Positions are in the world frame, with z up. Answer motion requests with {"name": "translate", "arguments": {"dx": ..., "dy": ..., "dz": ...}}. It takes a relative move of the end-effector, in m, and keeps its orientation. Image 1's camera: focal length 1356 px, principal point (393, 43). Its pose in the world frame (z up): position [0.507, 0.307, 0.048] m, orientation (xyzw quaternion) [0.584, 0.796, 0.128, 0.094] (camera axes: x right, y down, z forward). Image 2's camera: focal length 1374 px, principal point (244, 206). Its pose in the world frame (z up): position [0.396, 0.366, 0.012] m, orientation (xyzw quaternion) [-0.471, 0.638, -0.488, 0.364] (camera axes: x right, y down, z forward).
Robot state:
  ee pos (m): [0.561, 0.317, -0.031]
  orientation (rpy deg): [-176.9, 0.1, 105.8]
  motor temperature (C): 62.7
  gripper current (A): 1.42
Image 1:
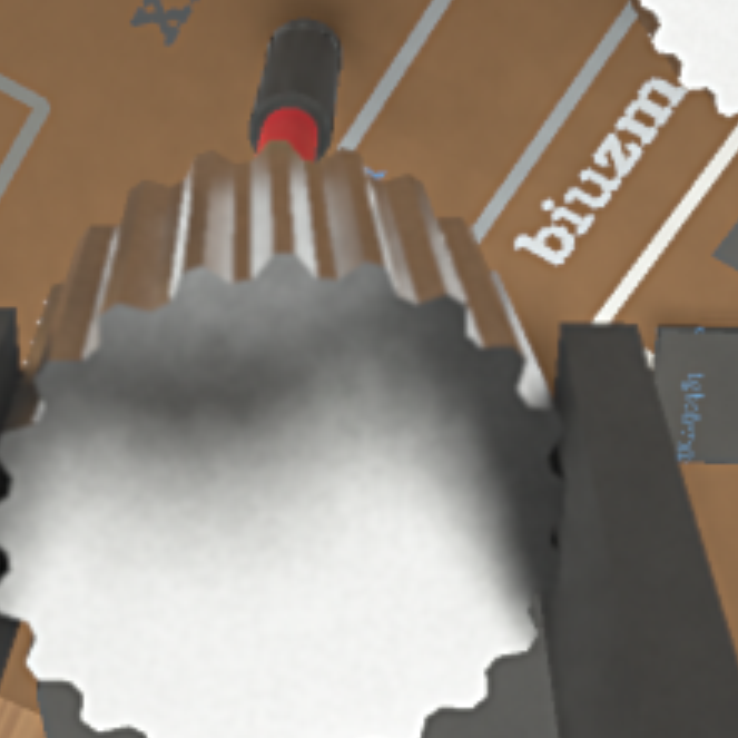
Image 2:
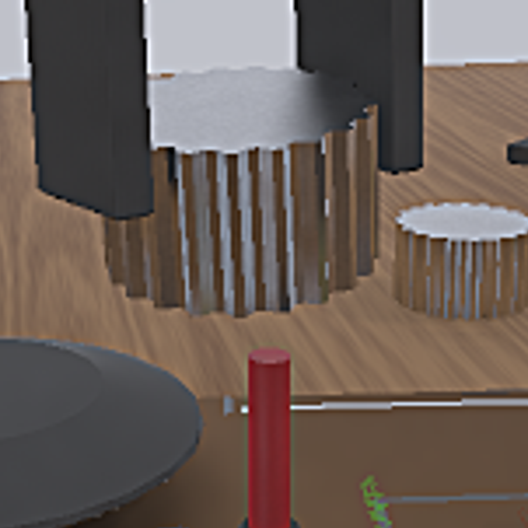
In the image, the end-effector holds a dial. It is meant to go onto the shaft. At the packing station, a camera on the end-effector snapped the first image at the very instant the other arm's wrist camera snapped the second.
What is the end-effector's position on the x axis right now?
0.561
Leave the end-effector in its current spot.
{"name": "translate", "arguments": {"dx": 0.000, "dy": 0.000, "dz": 0.000}}
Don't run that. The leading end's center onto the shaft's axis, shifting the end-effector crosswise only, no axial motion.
{"name": "translate", "arguments": {"dx": -0.003, "dy": -0.003, "dz": 0.000}}
